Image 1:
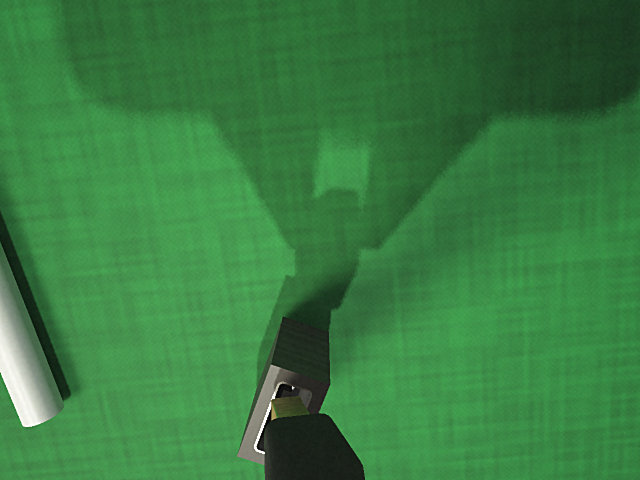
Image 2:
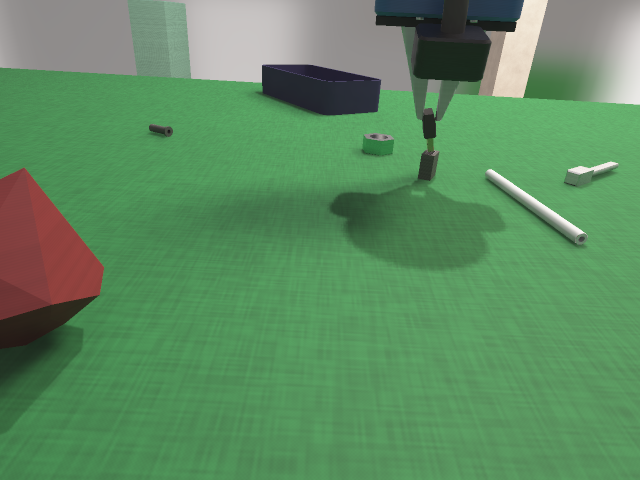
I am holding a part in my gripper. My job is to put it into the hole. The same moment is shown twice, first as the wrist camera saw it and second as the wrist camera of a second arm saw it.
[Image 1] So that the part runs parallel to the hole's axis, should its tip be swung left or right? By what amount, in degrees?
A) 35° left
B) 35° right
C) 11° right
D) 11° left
C

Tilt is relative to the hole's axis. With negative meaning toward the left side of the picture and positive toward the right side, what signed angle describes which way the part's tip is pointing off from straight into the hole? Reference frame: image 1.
-11°

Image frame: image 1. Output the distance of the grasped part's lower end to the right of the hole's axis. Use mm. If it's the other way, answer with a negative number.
1

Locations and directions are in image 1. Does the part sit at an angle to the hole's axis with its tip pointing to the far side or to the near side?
far side

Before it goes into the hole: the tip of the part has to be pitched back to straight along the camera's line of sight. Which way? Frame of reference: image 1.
Toward the lens

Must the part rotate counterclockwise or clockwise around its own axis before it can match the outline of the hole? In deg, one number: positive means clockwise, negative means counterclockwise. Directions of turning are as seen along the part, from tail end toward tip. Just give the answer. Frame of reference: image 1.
20

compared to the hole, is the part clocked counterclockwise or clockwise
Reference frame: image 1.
counterclockwise
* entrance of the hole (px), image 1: (282, 421)
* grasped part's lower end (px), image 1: (286, 436)
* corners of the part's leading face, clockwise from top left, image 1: (270, 398), (300, 395), (302, 475), (272, 479)
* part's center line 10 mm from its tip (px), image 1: (297, 468)
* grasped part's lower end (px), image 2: (430, 147)
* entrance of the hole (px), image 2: (430, 152)
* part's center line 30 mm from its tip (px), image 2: (428, 111)
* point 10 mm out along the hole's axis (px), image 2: (432, 139)
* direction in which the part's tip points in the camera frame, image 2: [0.21, 0.76, 0.62]
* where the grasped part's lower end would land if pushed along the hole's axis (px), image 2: (429, 152)
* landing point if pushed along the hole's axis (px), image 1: (288, 423)

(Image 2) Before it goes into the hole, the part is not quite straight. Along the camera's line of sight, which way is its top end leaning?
Toward the camera

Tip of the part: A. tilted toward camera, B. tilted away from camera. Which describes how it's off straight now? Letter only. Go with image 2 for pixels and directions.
B
